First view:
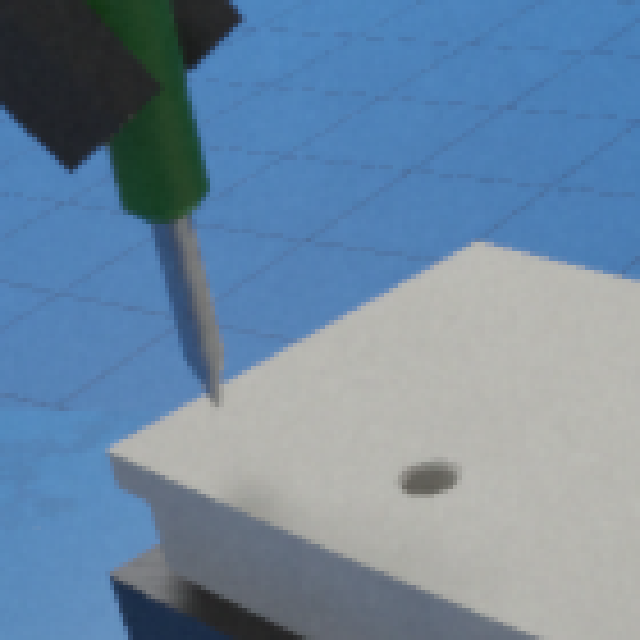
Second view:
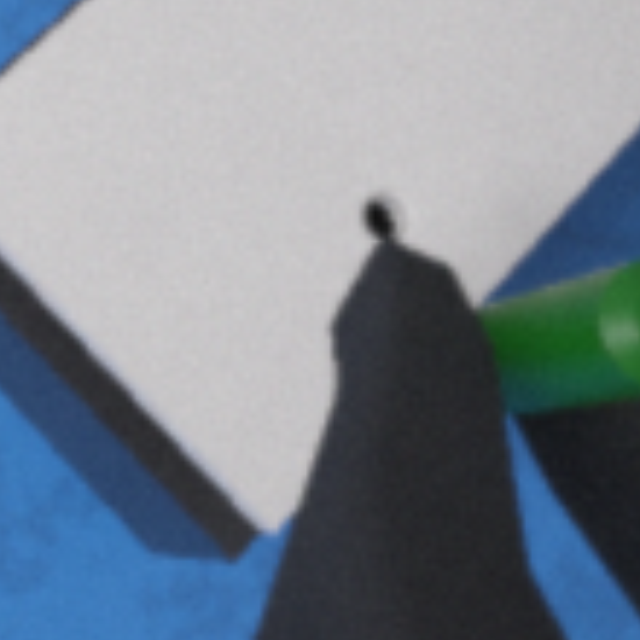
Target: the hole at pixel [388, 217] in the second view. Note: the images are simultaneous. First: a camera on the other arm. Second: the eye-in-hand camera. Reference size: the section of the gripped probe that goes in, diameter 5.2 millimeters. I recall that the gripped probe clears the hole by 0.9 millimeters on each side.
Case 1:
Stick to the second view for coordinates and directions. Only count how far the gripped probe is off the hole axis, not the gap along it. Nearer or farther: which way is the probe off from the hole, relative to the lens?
Nearer
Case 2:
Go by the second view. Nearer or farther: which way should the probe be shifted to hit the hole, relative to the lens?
Farther
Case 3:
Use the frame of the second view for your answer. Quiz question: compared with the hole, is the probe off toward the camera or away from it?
Toward it
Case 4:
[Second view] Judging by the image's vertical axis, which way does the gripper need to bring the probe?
Up
